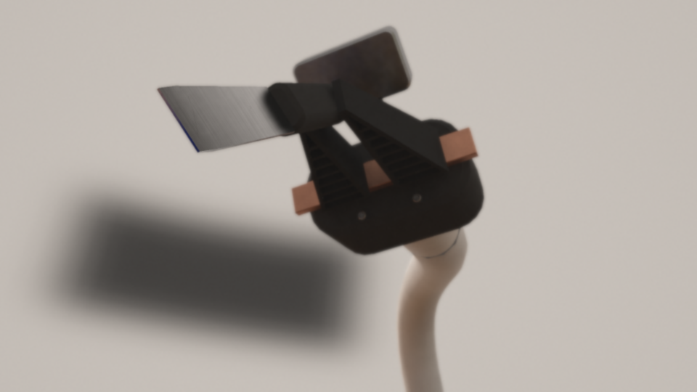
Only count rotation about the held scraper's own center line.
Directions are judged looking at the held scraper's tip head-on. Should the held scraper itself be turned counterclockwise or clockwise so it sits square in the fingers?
clockwise
